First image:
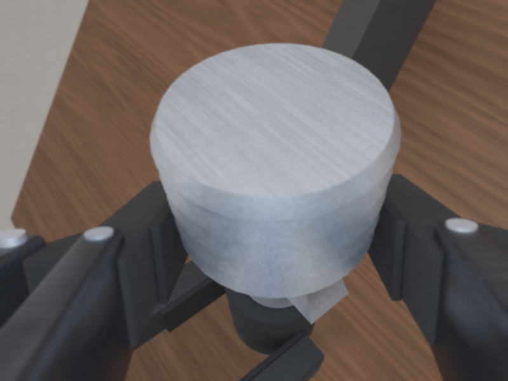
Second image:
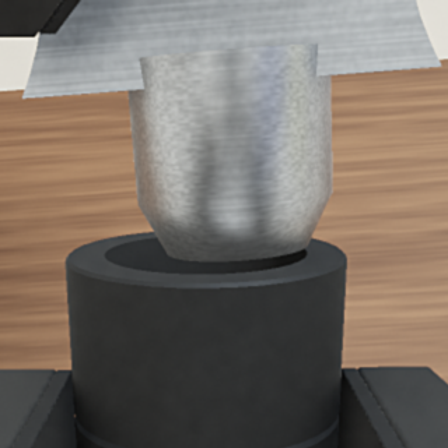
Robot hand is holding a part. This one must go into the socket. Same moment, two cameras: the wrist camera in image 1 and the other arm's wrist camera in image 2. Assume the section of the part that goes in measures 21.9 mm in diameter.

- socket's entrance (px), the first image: (273, 273)
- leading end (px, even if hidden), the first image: (277, 283)
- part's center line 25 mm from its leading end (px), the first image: (276, 239)
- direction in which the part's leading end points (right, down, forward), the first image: [0.06, 0.64, 0.76]
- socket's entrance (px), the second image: (205, 252)
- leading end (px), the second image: (237, 248)
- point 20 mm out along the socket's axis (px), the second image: (204, 68)
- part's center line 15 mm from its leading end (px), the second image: (229, 111)
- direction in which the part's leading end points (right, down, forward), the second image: [0.07, 0.94, 0.34]
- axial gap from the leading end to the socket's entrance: 0.7 mm
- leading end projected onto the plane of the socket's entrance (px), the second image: (237, 254)
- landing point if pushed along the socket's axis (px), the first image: (277, 284)
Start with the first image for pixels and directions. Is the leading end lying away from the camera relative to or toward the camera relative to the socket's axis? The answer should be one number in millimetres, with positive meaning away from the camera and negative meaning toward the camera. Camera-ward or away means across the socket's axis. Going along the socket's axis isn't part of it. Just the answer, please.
-3.6
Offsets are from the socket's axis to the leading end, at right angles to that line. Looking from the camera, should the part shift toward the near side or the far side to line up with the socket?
Far side
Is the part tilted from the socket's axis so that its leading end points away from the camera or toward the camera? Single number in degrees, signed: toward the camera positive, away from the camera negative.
4
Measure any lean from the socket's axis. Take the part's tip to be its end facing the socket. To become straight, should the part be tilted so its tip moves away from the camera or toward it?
It should be tilted so its tip moves away from the camera.
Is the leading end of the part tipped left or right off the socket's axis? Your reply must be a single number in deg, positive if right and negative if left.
1
